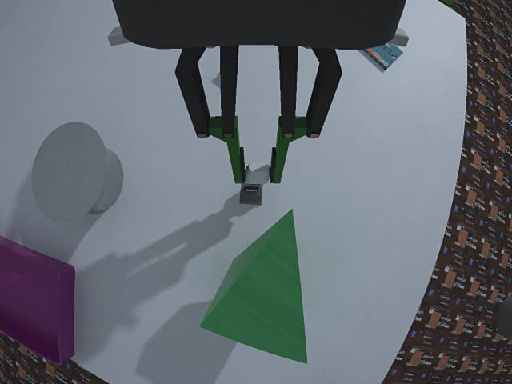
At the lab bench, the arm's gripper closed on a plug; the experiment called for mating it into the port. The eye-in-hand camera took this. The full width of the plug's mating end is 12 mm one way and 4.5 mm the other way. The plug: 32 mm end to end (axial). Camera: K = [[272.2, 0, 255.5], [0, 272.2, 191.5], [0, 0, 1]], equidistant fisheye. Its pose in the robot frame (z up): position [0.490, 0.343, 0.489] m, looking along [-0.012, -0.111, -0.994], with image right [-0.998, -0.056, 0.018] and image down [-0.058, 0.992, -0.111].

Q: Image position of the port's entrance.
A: [251, 188]
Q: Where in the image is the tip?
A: [255, 184]
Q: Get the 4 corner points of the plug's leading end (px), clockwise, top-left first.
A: [248, 181], [262, 182], [262, 187], [248, 186]
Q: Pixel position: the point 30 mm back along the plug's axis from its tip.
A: [258, 168]
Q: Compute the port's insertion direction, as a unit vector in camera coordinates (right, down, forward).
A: [-0.04, 0.42, 0.91]
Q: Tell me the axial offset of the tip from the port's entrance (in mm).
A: 5.2 mm
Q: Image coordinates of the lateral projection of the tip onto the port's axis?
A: [251, 186]
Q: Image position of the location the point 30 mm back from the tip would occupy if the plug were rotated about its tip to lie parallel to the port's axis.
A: [257, 165]
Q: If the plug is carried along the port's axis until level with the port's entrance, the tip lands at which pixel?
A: [255, 187]
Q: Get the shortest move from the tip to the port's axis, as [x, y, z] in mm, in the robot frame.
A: [3.3, 2.0, 0.7]
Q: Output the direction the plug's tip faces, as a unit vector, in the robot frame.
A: [0.04, 0.25, -0.97]
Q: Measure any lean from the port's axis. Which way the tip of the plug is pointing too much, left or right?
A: It points too much to the left.
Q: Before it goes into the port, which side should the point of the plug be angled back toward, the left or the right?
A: It should be angled back toward the right.
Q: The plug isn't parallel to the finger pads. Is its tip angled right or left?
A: Left
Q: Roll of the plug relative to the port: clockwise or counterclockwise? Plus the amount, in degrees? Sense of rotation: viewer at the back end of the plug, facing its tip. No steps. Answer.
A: Counterclockwise, 3°
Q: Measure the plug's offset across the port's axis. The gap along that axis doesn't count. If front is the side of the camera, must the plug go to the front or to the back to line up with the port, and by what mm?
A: To the front, 2.1 mm.
